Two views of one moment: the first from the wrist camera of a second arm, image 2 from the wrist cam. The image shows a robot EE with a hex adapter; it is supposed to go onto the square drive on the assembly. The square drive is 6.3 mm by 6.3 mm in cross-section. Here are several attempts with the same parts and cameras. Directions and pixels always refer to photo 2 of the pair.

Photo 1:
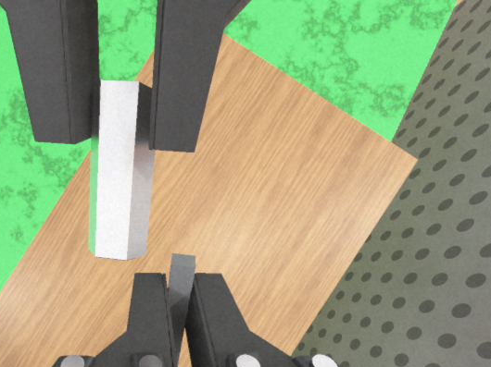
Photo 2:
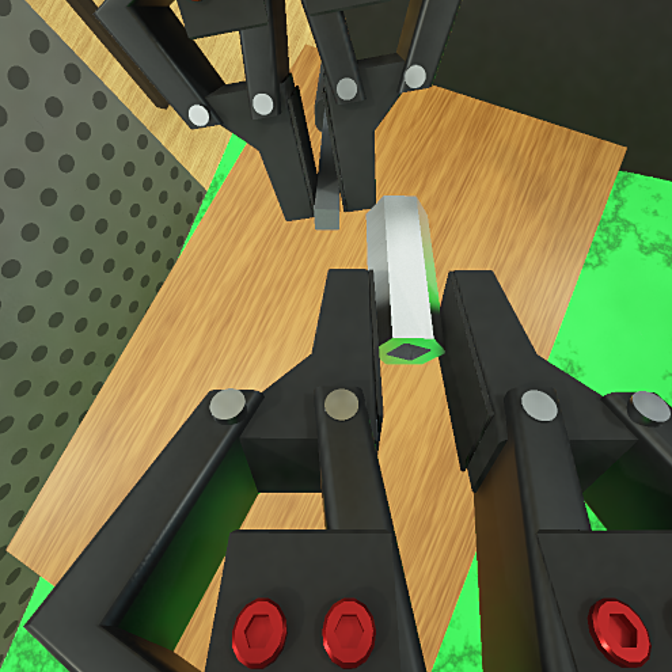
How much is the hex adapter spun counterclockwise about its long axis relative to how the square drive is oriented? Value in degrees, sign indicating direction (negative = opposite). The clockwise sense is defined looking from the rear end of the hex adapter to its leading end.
-29.9

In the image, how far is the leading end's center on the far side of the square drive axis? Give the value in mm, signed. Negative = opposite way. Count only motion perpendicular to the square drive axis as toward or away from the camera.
-2.0

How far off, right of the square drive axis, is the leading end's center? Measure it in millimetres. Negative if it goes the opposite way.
17.5

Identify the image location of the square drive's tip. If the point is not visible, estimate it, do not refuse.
(326, 219)

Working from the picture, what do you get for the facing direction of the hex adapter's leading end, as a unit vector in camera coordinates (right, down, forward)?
[0.00, -0.83, 0.55]

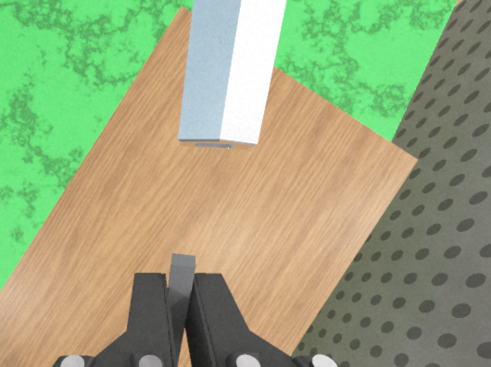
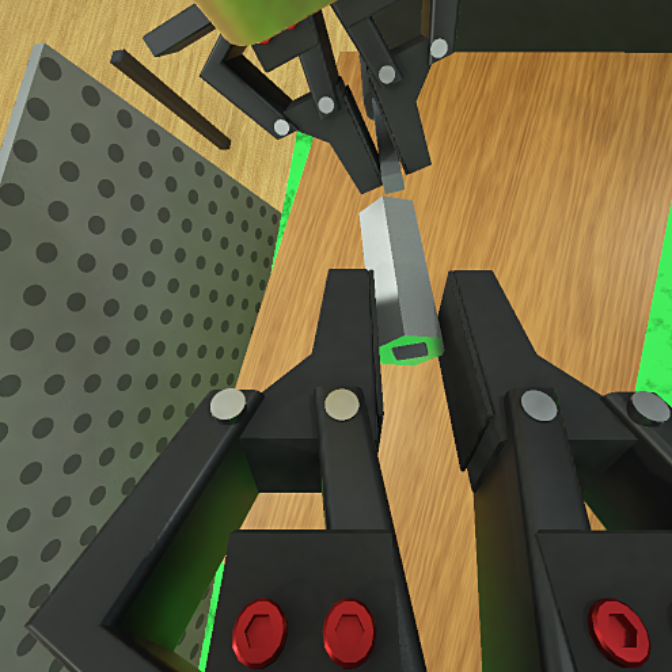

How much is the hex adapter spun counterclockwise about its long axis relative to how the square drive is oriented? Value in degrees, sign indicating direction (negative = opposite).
0.0

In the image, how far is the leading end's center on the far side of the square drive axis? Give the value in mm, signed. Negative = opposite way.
-8.5

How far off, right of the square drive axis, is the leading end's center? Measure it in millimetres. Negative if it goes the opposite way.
-2.6

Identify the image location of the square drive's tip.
(393, 183)

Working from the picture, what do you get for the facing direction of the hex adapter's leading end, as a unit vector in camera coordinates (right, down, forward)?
[-0.06, -0.82, 0.58]
